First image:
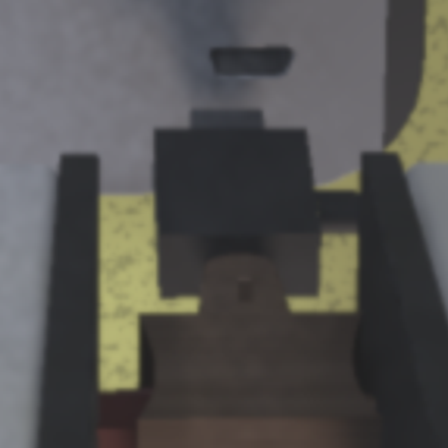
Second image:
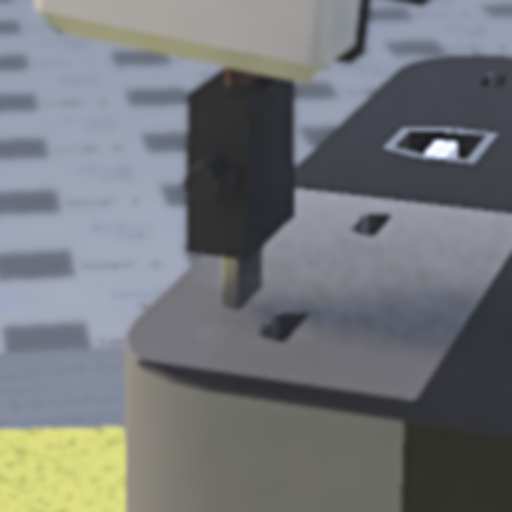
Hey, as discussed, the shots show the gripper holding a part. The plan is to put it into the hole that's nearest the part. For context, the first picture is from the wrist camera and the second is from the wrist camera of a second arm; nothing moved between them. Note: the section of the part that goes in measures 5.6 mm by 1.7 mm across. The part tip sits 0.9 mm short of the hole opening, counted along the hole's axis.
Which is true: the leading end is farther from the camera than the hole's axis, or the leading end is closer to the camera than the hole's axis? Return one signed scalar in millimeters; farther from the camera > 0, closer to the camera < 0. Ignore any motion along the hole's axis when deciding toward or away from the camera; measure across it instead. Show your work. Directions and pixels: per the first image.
The first image: leading end at (225, 118), hole at (251, 62)
The second image: leading end at (241, 297), hole at (282, 324)
Let g be the gap along the axis, d the offset away from the first image's camera, and s the offset to the right in the first image
s ≈ -2.4 mm
In the first image it looks 3.8 mm out along the axis: 0.51 g + 0.86 d + 0.01 s = 3.8
In the second image it looks 2.1 mm out along the axis: 0.92 g + 0.08 d - 0.38 s = 2.1
Solving: g = 1.0 mm, d = 3.9 mm
So: 3.9
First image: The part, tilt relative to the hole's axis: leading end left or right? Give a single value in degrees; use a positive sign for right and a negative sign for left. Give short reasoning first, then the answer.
Leading end at (225, 118)
30 mm back along its center line: (251, 389)
If it were straight, that would be at (251, 389)
The difference has a component of 0.0 px right
At about 16.63 px/mm, that's 0.0 / 16.63 = 0.0 mm
Its tail end leans asin(0.0 / 30) = 0° that way
So: 0
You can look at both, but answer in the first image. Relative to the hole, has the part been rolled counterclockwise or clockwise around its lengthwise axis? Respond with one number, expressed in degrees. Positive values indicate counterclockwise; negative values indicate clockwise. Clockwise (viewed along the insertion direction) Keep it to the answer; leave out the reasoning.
-1
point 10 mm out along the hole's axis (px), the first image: (260, 136)
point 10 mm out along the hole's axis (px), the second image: (284, 204)
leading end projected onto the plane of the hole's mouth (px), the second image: (241, 308)
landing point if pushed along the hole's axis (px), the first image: (224, 111)
